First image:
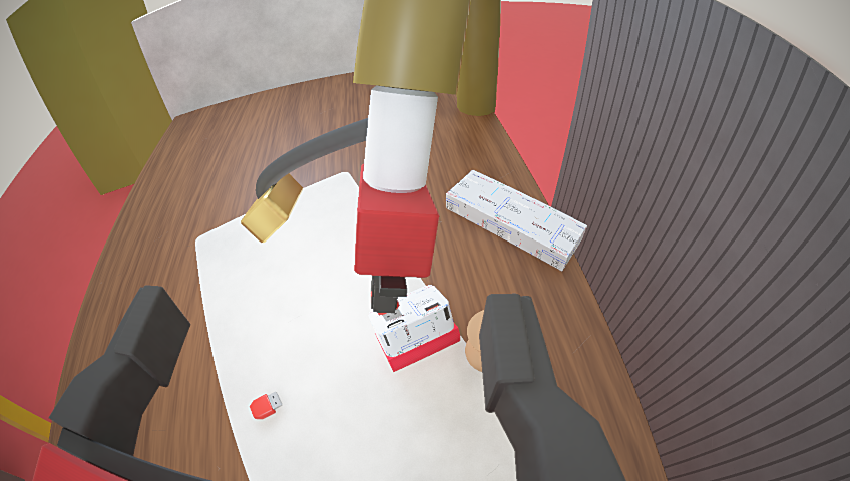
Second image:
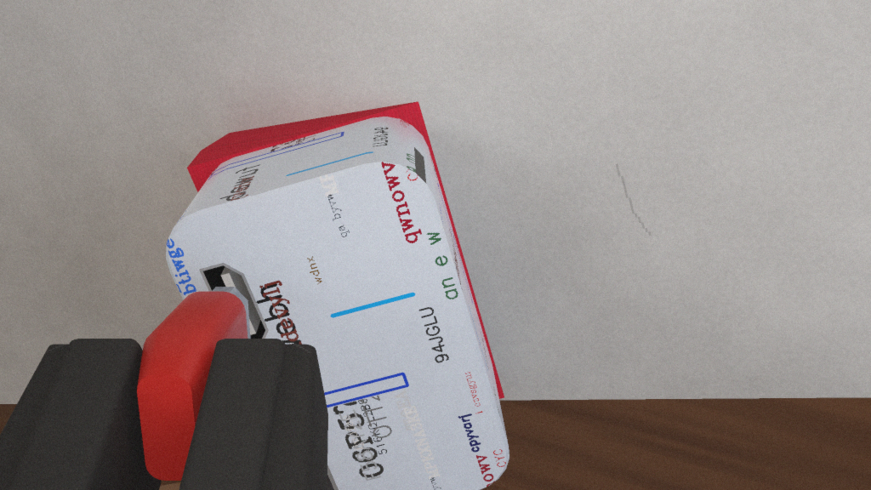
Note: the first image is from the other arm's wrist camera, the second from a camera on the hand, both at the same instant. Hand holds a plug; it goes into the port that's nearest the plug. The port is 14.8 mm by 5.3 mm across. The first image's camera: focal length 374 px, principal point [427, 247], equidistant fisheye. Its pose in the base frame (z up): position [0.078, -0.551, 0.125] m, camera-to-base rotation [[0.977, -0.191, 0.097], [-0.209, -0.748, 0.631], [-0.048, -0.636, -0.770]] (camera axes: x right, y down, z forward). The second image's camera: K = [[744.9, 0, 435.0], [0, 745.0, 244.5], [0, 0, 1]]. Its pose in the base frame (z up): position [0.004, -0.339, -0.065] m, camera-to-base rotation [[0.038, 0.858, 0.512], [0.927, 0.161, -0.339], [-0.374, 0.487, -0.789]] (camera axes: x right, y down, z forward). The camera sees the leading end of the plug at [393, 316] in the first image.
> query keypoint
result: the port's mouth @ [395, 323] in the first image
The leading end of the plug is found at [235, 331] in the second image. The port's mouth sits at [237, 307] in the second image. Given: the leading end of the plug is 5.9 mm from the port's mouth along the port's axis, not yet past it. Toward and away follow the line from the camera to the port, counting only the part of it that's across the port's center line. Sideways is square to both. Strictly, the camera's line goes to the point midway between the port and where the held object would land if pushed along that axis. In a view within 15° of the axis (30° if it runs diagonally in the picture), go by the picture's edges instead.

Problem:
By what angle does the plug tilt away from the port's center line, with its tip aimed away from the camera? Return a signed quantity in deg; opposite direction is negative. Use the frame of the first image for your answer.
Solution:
1
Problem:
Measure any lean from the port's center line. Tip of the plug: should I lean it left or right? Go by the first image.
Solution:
Left.
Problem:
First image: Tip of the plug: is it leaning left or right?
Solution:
Right.
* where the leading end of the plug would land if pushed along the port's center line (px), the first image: [395, 322]
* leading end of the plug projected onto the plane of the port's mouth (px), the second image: [242, 311]
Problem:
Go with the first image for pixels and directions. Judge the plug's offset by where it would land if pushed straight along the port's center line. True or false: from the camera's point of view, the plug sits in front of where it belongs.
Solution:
False
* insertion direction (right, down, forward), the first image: [0.23, 0.86, 0.44]
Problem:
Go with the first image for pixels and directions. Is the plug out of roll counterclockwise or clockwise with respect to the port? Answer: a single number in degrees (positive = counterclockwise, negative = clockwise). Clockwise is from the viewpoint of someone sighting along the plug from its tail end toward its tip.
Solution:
-16
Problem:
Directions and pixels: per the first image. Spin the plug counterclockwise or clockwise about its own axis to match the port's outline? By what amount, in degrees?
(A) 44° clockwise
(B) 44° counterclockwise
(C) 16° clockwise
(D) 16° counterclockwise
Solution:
D
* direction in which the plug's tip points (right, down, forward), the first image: [0.38, 0.79, 0.48]
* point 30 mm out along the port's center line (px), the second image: [187, 432]
